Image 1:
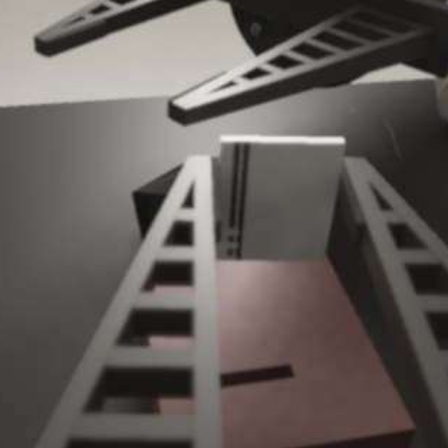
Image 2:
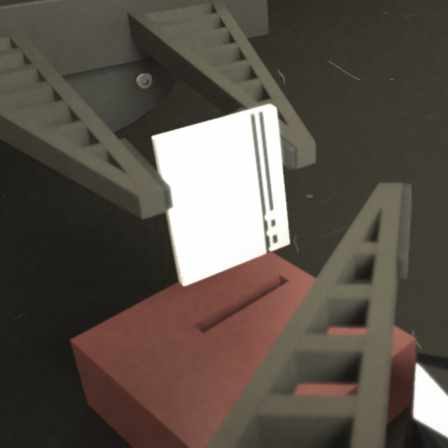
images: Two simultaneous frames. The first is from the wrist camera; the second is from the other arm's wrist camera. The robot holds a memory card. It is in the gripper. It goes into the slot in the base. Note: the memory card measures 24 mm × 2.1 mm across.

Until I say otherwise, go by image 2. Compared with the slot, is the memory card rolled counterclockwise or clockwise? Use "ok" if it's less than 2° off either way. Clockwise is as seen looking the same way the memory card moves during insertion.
Clockwise
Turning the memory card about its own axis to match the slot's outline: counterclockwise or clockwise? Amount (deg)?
11° counterclockwise
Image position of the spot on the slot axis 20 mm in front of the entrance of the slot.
[235, 233]
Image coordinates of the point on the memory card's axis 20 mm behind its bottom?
[224, 177]
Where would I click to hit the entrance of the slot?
[243, 302]
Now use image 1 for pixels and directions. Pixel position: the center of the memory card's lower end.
[268, 258]
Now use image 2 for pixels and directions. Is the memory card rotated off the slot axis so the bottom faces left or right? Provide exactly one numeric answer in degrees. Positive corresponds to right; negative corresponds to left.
+1
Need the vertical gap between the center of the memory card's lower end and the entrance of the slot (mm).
23
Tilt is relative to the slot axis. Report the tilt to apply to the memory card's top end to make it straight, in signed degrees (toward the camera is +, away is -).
+3°
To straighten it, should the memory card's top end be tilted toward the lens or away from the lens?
Toward the lens, 3 degrees.
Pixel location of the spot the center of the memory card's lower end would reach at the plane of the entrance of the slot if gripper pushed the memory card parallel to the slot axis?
[246, 345]
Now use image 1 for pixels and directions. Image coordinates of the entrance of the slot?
[237, 378]
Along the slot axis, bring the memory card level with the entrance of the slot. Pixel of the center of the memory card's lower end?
[261, 330]
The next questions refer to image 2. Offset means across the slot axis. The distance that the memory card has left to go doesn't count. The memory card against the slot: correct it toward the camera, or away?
away
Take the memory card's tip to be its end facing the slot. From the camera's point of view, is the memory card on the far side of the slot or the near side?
The near side
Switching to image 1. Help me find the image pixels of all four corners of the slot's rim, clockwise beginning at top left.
[179, 379], [290, 363], [295, 377], [182, 393]
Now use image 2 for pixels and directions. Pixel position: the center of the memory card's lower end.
[236, 262]
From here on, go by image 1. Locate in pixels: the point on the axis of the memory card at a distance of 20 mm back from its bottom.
[276, 187]
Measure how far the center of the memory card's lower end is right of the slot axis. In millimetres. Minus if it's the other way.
+4
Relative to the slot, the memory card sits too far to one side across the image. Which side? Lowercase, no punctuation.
right
